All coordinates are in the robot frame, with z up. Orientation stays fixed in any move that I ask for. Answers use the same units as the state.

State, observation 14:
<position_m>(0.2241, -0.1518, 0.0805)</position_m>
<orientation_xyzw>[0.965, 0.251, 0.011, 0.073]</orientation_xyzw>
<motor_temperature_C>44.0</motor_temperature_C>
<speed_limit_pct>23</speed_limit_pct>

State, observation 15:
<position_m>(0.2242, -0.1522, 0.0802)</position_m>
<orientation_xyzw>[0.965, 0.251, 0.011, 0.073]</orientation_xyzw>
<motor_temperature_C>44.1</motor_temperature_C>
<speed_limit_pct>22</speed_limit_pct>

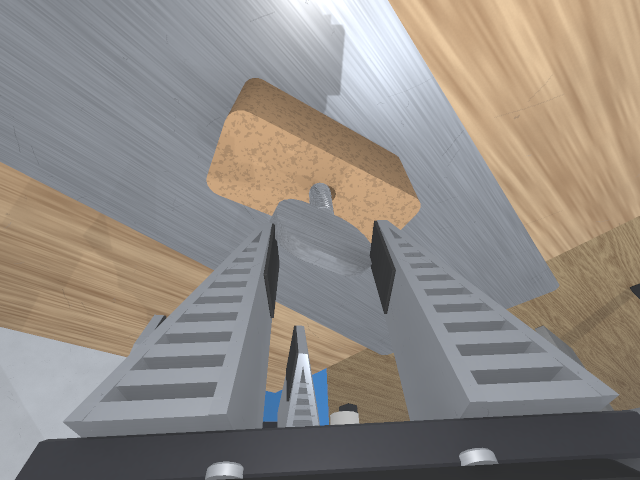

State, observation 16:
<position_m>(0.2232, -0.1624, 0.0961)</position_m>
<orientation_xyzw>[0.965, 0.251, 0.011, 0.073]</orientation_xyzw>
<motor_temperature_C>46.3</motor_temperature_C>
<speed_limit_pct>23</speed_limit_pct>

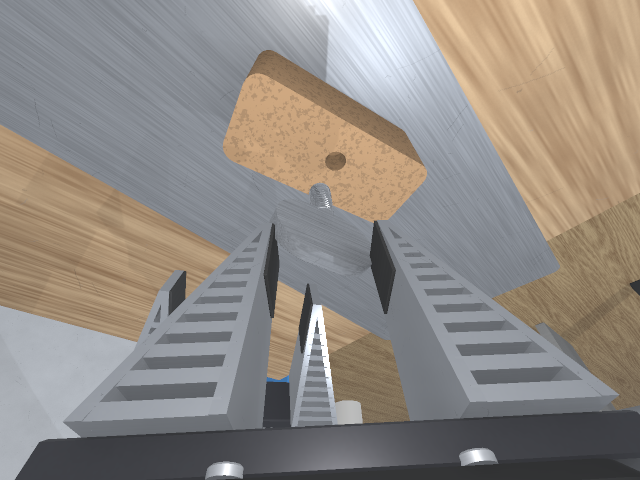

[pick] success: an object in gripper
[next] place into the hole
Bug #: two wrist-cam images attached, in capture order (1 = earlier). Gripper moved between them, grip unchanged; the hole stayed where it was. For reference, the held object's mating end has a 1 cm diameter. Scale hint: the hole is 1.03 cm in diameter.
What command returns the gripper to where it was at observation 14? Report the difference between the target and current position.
(0.0009, 0.0106, -0.0156)
